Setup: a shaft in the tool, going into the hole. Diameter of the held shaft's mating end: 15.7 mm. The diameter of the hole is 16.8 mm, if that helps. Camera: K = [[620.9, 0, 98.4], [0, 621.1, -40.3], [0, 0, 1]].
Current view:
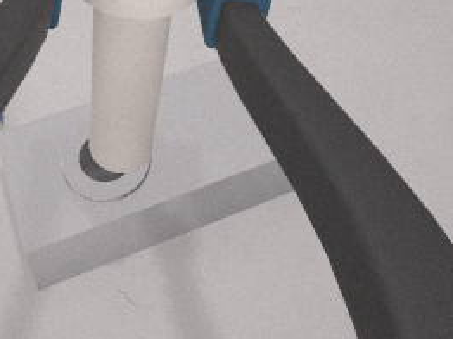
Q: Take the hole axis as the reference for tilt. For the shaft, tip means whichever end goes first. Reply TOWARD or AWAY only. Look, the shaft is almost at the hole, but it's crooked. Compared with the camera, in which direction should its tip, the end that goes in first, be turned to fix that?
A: AWAY
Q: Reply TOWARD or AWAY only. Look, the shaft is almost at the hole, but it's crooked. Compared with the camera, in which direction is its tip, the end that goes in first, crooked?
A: TOWARD
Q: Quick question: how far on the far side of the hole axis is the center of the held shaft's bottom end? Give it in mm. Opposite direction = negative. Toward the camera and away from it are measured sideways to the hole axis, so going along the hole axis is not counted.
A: -18.4
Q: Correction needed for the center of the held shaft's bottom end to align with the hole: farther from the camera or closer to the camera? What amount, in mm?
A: Farther, 18.4 mm
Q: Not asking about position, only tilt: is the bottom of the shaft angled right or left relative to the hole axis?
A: Left
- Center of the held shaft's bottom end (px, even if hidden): (120, 147)
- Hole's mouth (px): (105, 156)
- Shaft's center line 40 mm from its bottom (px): (130, 38)
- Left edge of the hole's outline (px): (78, 159)
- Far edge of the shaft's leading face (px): (117, 125)
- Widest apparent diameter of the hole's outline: 54 px
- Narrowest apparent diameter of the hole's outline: 49 px
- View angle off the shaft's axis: 33 degrees
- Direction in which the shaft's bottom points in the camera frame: [-0.03, 0.76, 0.64]
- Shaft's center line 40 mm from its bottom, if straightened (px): (110, 47)
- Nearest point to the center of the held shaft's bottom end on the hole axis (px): (96, 88)
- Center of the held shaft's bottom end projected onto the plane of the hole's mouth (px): (126, 212)
